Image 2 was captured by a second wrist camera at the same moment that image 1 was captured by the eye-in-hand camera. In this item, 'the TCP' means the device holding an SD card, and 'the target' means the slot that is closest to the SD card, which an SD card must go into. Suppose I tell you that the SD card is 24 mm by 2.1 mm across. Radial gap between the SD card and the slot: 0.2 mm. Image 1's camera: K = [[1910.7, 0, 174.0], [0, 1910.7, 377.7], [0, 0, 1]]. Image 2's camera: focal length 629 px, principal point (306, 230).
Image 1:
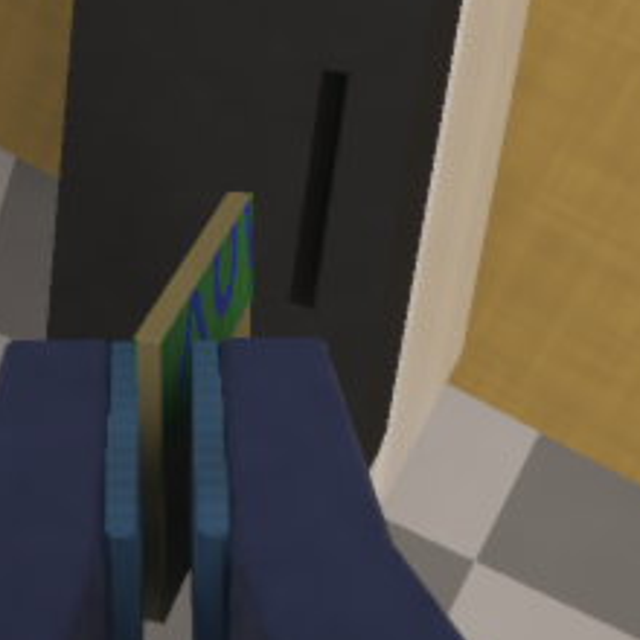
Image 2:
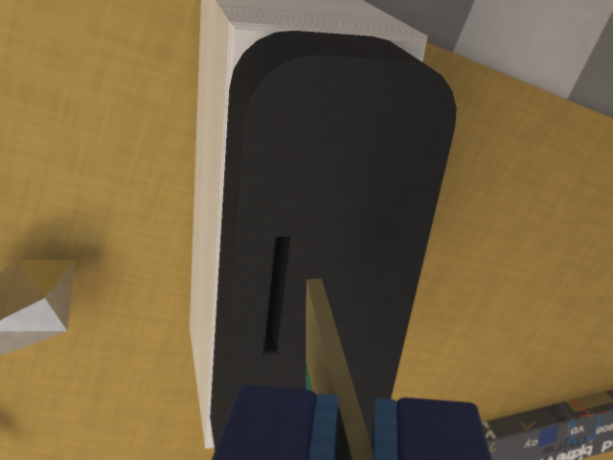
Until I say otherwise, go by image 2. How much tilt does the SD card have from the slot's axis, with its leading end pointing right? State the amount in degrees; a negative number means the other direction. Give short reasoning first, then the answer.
Leading end at (312, 347)
20 mm back along its center line: (338, 456)
If it were straight, that would be at (354, 455)
The difference has a component of 15.4 px left
At about 8.5 px/mm, that's 15.4 / 8.5 = 1.8 mm
Its back end leans asin(1.8 / 20) = 5° that way, so its leading end points right
Final answer: 5

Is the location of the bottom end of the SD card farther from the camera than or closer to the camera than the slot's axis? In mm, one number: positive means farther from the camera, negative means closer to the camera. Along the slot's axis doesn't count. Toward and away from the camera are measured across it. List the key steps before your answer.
Image 2: leading end at (312, 347), slot at (277, 298)
Image 1: leading end at (239, 319), slot at (316, 193)
Let g be the gap along the axis, d the offset away from image 2's camera, and s the offset to the right in image 2
s ≈ 2.7 mm
In image 2 it looks 8.4 mm out along the axis: 0.6 g + 0.8 d - 0.02 s = 8.4
In image 1 it looks 12.8 mm out along the axis: 0.41 g - 0.57 d + 0.71 s = 12.8
Solving: g = 20.2 mm, d = -4.6 mm
Final answer: -4.6

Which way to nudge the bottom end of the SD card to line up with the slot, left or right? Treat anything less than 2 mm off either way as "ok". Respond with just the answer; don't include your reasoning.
Left

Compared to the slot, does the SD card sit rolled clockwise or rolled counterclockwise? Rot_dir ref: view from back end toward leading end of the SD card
Counterclockwise
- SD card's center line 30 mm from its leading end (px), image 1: (156, 474)
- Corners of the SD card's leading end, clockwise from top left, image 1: (229, 190), (252, 192), (249, 440), (227, 437)
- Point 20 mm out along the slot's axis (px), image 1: (255, 266)
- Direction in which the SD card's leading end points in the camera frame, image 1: [0.24, -0.42, 0.88]
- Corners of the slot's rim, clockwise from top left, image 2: (276, 237), (291, 237), (277, 352), (264, 353)
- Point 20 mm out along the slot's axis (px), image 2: (303, 375)
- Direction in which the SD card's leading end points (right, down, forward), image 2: [-0.14, -0.48, 0.86]
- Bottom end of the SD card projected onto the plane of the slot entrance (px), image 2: (284, 272)
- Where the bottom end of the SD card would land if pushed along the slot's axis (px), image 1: (301, 242)
